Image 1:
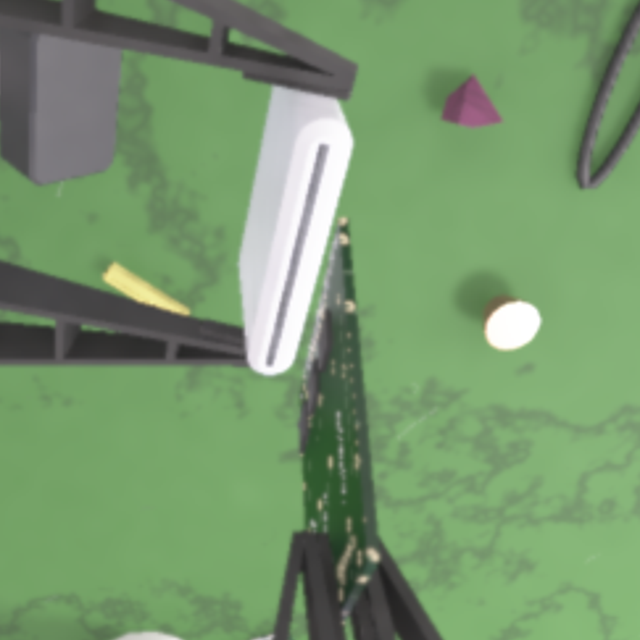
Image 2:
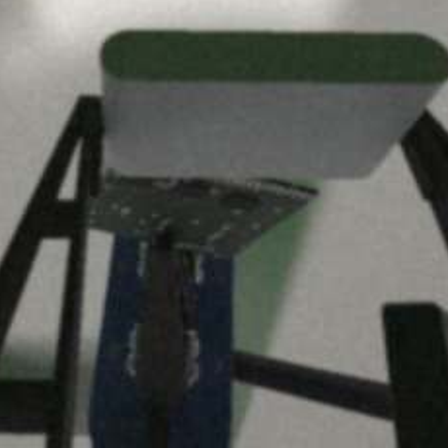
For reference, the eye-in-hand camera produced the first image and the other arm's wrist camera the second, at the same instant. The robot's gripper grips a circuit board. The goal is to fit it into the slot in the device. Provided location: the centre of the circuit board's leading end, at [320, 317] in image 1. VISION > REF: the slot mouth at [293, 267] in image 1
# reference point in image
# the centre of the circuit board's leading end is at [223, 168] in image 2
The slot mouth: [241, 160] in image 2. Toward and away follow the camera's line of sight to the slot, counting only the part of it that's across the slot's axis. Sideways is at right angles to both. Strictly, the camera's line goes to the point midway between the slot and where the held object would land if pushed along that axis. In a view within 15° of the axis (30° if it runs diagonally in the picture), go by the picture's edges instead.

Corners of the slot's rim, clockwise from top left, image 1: [318, 142], [330, 144], [273, 367], [264, 366]
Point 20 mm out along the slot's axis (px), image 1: [305, 325]
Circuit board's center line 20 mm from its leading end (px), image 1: [325, 406]
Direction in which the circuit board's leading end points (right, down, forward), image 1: [0.04, -0.83, 0.55]
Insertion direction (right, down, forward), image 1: [-0.01, -0.66, 0.75]
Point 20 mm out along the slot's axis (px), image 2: [229, 193]
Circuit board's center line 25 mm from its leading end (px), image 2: [188, 204]
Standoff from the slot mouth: 14 mm
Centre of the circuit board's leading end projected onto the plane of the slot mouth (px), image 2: [230, 143]
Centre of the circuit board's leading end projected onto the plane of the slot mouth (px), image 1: [311, 277]

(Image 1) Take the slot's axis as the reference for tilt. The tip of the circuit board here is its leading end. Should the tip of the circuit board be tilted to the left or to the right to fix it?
The tip should be tilted to the left.

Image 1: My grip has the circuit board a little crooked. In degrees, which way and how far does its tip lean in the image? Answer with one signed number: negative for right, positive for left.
-7°

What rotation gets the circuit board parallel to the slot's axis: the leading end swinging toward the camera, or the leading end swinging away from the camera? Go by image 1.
Away

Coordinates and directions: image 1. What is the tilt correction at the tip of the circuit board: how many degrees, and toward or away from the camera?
14° away from the camera

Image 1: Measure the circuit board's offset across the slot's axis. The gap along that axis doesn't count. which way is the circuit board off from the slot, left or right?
right

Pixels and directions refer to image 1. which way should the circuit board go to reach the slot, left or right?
left

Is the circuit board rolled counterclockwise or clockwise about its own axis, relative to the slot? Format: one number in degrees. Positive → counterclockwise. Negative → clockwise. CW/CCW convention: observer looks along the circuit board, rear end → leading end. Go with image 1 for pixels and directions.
7

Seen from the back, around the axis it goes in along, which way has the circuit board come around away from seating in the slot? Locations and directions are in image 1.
Counterclockwise

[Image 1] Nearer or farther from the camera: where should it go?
nearer

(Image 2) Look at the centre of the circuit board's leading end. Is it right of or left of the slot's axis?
Left

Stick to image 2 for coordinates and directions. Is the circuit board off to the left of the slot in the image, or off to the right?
It's off to the left.

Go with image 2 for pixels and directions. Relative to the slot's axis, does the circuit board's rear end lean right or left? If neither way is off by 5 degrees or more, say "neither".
Left
